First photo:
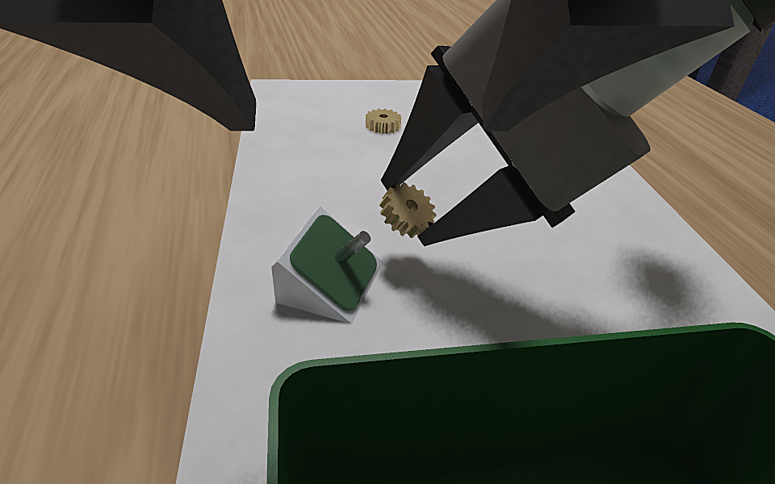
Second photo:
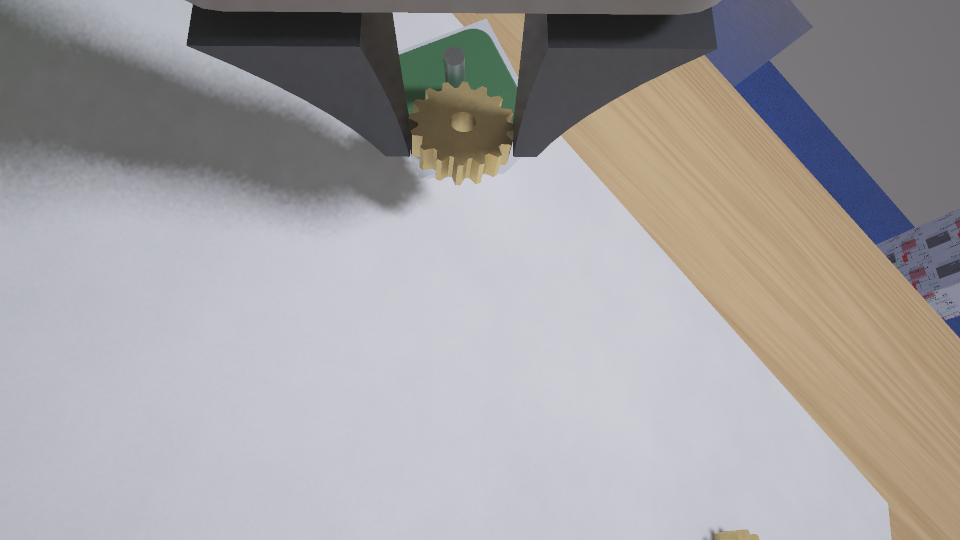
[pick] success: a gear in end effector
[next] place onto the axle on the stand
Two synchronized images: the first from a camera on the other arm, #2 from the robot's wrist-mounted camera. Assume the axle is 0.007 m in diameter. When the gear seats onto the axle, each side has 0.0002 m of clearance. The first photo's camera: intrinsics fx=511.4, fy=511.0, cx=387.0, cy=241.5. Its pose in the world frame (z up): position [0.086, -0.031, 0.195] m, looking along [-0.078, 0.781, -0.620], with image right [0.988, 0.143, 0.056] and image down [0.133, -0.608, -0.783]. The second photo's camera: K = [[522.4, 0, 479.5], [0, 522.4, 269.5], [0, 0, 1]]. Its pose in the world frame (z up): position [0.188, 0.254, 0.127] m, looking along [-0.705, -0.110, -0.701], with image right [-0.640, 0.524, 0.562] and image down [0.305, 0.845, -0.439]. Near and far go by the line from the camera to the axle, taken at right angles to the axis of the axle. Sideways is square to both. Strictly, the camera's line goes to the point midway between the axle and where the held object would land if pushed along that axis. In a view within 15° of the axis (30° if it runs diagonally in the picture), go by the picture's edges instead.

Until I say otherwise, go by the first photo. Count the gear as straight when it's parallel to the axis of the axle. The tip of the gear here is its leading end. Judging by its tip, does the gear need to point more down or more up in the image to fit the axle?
up

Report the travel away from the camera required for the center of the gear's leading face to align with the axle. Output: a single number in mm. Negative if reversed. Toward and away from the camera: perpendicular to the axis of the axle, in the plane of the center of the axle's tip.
-33.1

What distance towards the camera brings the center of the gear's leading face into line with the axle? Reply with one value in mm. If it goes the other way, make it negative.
33.1

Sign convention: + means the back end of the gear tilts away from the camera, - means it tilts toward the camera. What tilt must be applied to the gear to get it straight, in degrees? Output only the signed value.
+10

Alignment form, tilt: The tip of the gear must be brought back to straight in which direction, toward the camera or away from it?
The tip must be brought back 10° toward the camera.

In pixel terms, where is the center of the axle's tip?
(365, 236)

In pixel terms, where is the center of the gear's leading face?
(404, 214)

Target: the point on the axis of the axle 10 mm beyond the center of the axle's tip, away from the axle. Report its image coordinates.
(377, 226)

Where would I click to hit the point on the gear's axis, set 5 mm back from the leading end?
(408, 209)

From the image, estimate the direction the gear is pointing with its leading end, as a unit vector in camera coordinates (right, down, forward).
[-0.44, 0.51, 0.74]

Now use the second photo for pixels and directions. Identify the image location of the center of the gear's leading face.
(460, 143)

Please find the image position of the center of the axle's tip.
(454, 56)

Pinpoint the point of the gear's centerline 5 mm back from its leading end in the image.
(461, 131)

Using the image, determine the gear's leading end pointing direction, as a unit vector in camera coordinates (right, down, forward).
[-0.12, 0.43, 0.89]

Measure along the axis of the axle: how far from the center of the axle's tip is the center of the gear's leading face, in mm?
4.3 mm

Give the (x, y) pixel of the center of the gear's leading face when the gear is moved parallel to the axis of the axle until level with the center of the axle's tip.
(460, 149)

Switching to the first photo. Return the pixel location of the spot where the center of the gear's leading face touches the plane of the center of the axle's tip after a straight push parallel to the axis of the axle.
(399, 218)

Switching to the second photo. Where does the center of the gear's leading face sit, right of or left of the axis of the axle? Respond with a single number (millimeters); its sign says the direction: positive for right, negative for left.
0.7

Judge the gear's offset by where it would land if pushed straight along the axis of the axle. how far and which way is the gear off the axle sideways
0.7 mm right
